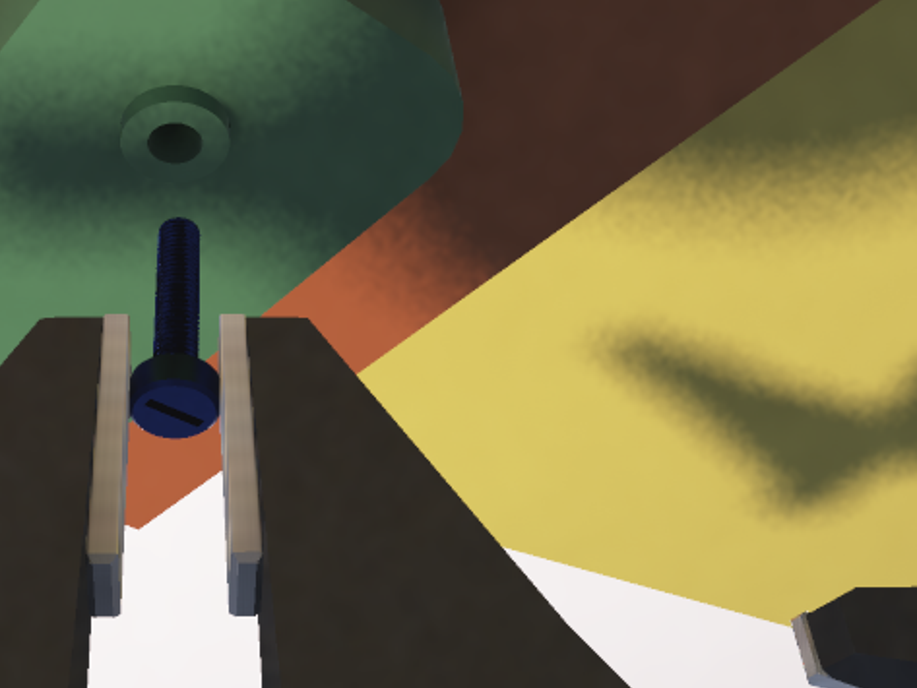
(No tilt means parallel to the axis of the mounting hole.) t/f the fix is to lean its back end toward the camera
false
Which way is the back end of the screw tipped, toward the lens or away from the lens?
Toward the lens
